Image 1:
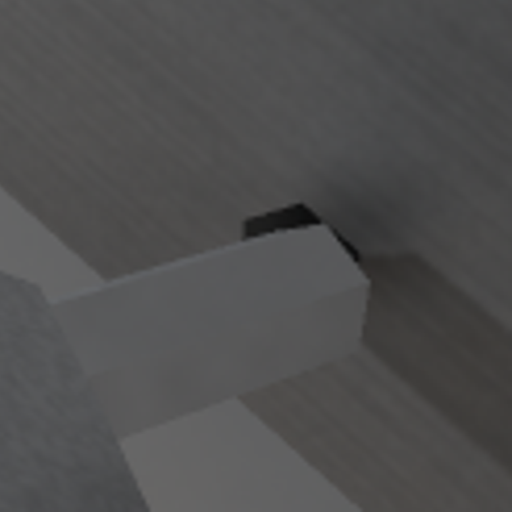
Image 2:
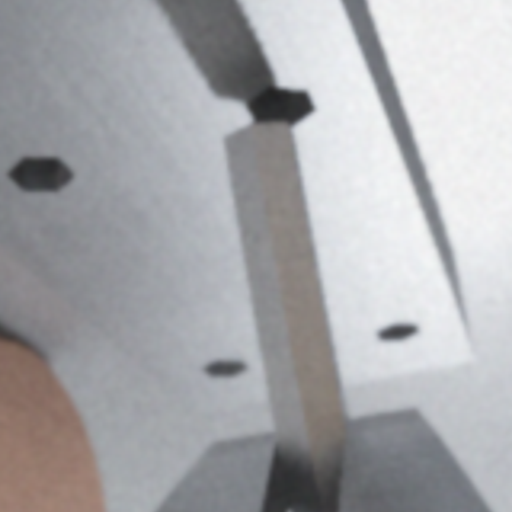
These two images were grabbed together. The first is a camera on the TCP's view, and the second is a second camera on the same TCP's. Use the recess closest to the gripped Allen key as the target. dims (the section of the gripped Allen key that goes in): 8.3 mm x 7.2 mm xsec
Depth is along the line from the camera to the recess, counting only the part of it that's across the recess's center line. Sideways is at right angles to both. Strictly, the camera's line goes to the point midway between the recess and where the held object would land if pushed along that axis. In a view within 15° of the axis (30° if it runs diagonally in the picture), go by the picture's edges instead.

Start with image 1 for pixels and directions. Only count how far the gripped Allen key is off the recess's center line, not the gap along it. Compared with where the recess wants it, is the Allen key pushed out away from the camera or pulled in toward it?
Pulled in
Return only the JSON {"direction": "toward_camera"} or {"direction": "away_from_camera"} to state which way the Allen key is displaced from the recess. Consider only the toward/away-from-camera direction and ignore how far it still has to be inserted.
{"direction": "toward_camera"}
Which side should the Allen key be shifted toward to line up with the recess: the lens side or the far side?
the far side
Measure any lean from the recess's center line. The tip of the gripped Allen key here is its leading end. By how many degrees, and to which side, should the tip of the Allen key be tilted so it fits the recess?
18° to the left
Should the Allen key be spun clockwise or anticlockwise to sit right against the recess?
anticlockwise
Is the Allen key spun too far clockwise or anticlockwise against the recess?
clockwise
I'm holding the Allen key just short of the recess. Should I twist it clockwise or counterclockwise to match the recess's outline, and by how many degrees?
Counterclockwise, 3 degrees.
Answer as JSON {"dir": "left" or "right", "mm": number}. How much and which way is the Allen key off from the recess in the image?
{"dir": "right", "mm": 2}
